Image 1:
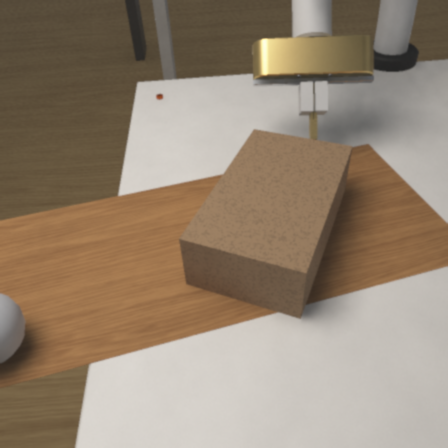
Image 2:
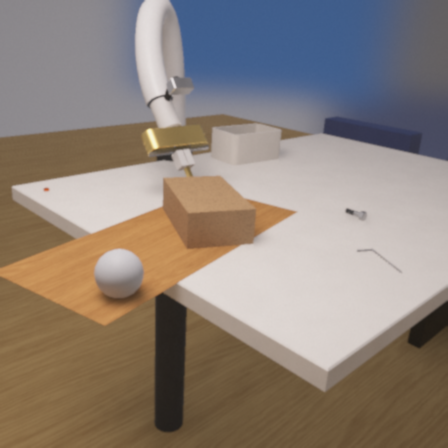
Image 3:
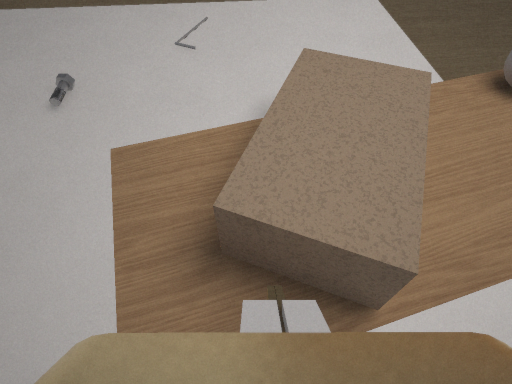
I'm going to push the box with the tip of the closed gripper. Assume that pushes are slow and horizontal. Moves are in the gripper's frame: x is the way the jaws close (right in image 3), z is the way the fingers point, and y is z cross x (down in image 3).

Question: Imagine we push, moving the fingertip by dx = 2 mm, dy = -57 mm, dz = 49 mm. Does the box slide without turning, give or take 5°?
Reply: No.
